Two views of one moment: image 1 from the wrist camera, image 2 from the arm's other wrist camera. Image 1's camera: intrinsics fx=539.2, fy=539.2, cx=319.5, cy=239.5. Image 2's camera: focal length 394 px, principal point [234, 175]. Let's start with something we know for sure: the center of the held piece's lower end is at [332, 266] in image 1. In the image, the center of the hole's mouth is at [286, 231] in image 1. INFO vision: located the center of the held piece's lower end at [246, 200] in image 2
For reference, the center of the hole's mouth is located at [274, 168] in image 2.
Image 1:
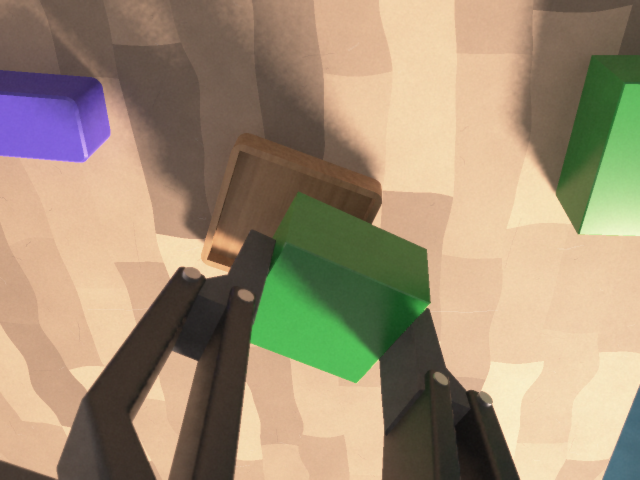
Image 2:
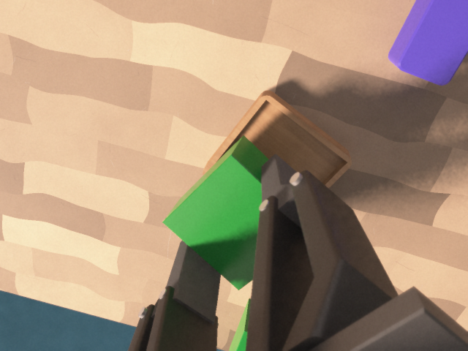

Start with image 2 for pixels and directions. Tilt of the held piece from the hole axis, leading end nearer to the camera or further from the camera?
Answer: further
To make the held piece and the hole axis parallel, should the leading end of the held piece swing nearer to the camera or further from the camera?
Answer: nearer
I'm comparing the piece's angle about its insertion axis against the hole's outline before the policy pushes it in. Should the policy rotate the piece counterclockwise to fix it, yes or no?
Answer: Yes.
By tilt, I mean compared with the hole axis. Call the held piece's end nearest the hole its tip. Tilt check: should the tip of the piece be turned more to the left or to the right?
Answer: left
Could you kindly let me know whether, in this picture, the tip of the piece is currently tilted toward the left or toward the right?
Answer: The tip is tilted toward the right.
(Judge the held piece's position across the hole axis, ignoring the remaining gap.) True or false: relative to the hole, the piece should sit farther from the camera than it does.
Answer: False
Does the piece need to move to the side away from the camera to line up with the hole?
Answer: No
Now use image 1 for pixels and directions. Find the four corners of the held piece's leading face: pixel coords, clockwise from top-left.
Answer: [298, 190], [426, 248], [360, 328], [247, 283]
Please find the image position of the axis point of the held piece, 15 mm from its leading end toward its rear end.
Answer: [328, 295]
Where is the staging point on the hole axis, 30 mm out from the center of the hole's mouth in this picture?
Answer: [274, 281]
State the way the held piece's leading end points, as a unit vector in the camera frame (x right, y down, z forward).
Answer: [0.11, -0.63, 0.77]
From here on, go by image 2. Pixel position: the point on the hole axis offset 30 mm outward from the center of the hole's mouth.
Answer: [271, 197]
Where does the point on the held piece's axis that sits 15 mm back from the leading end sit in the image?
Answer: [240, 215]
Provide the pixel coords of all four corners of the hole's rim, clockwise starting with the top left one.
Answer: [266, 99], [347, 162], [282, 227], [206, 174]
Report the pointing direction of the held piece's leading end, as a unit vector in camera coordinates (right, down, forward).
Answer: [0.21, -0.39, 0.89]
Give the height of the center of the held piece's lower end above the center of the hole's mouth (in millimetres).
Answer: 9.2
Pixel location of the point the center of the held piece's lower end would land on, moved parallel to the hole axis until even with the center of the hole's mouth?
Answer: [248, 192]
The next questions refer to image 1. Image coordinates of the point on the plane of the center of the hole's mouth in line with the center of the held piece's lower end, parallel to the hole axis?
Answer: [333, 252]
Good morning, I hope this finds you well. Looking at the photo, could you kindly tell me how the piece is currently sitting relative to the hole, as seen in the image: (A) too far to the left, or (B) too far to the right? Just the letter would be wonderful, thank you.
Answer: B
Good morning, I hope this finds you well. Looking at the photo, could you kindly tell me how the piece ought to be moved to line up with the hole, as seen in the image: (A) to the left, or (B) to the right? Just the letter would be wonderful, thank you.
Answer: A
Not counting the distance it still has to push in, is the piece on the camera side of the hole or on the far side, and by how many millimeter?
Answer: On the far side, 5.9 mm.
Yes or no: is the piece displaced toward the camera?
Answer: No
